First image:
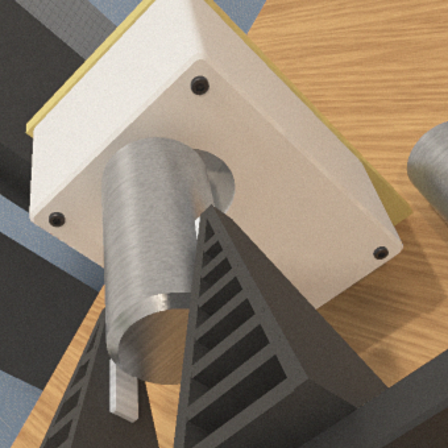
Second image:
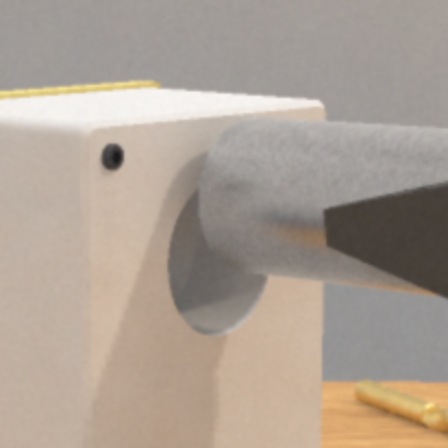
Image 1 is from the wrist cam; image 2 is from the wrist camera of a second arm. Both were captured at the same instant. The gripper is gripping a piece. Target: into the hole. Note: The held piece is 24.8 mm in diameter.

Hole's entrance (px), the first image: (182, 193)
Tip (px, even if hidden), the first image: (154, 179)
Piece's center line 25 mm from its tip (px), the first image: (162, 248)
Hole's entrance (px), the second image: (221, 256)
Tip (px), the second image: (240, 194)
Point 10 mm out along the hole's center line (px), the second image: (268, 263)
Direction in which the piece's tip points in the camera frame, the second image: [-0.76, -0.13, 0.64]
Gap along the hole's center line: 3.9 mm
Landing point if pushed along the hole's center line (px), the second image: (222, 192)
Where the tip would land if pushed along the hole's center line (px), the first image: (152, 169)

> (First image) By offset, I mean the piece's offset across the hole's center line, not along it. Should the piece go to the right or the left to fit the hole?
It should go to the right.

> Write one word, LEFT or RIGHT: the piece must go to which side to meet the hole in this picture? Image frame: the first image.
RIGHT

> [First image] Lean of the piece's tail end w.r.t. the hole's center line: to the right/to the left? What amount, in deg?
1° left

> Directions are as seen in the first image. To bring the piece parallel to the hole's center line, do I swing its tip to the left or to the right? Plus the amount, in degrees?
1° left

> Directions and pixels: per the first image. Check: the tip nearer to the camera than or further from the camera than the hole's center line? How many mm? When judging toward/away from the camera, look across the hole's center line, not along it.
8.6 mm nearer
